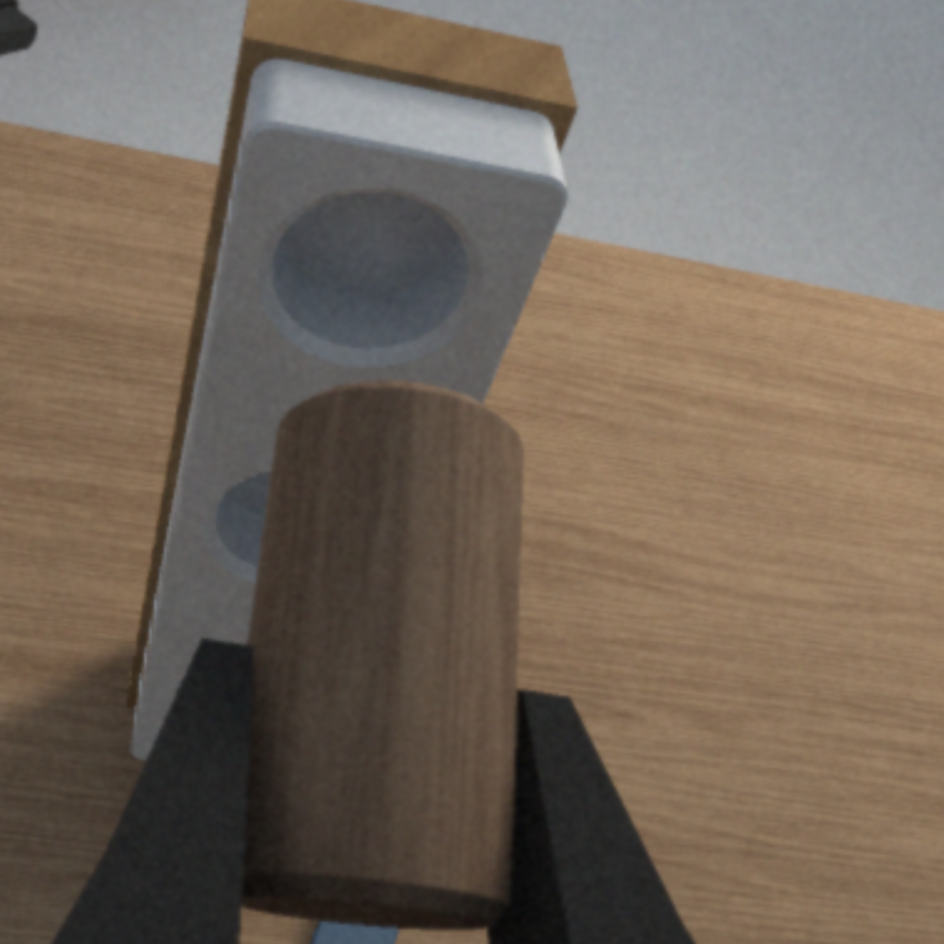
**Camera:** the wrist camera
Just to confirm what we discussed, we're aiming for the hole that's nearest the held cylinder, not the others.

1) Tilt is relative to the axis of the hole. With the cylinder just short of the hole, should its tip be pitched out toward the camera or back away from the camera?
Back away from the camera
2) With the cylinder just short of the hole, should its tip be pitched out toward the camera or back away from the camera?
Back away from the camera
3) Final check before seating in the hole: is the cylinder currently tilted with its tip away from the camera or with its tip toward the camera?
It is tilted with its tip 18° toward the camera.
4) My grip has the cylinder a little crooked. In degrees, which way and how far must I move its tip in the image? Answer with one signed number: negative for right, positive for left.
6°
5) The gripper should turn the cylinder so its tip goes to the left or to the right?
So the tip goes to the left.
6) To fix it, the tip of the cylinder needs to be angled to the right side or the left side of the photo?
It needs to be angled to the left side.
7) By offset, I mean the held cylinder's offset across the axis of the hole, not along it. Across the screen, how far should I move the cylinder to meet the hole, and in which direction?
3.1 mm to the left
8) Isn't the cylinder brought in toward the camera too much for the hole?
Yes
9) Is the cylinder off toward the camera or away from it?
toward
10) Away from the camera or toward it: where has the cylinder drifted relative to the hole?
Toward it
